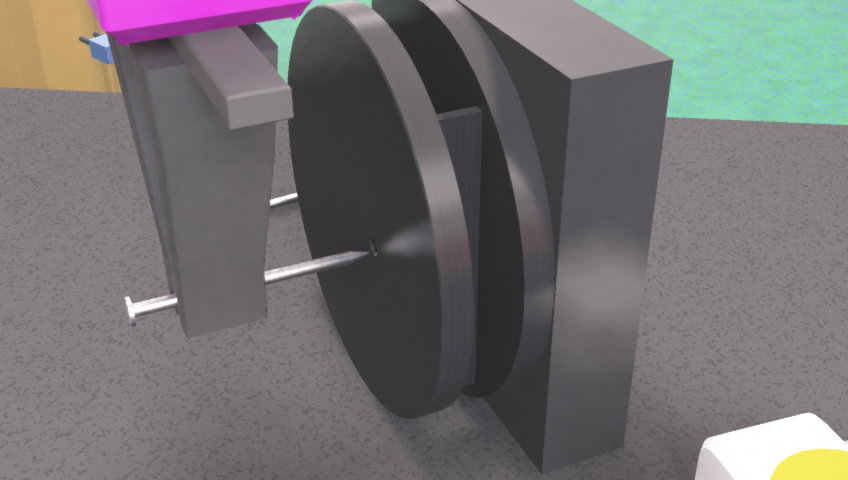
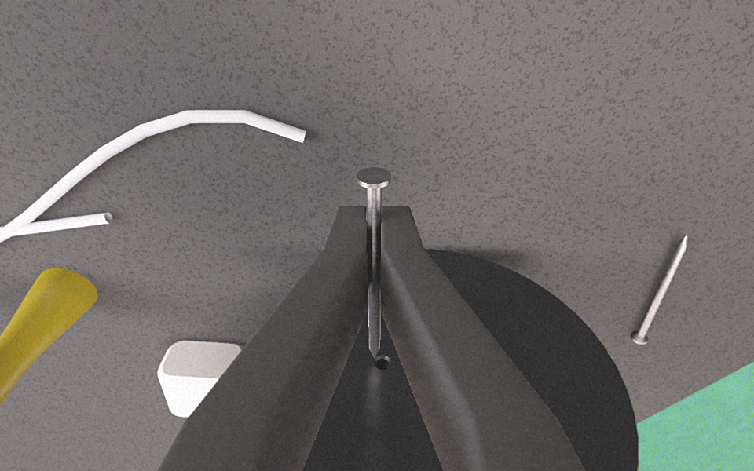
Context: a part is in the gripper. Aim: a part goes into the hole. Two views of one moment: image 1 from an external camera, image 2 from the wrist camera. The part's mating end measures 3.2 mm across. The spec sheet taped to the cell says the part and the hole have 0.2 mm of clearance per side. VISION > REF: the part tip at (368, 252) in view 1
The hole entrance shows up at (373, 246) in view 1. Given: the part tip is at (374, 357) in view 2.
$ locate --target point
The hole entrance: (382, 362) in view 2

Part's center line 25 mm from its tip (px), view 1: (272, 276)
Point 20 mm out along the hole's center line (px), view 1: (297, 264)
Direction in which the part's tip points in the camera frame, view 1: [0.91, -0.22, 0.34]
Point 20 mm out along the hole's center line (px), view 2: (382, 315)
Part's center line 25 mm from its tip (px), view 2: (374, 296)
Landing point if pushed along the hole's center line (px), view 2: (374, 362)
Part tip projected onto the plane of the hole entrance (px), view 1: (376, 251)

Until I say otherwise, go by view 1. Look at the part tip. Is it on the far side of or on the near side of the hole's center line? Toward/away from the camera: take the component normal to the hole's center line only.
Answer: Near side

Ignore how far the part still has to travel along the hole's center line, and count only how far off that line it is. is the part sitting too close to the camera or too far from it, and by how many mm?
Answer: too close to the camera, 2 mm

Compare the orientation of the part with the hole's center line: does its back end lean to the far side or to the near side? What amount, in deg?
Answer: 0.0°

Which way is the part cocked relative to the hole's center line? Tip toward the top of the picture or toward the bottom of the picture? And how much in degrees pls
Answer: 0.0°
